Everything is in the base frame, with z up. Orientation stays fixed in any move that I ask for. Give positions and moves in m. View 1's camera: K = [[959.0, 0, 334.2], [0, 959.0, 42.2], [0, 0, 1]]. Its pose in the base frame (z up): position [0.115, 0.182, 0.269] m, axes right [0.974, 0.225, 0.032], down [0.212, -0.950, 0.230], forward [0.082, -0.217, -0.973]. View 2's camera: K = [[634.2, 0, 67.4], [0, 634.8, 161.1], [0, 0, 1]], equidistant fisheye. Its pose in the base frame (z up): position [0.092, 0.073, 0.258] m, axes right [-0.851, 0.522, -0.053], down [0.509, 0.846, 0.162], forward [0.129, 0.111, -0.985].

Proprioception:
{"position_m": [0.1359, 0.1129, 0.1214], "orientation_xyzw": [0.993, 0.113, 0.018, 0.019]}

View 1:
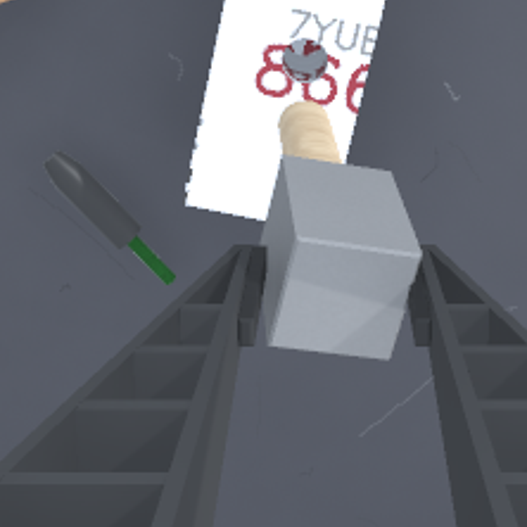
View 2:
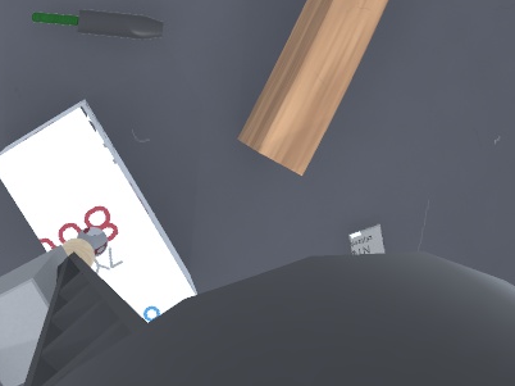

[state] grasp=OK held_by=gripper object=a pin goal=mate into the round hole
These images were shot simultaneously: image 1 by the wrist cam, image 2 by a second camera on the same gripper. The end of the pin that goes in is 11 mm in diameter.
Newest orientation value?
[0.993, 0.113, 0.018, 0.019]
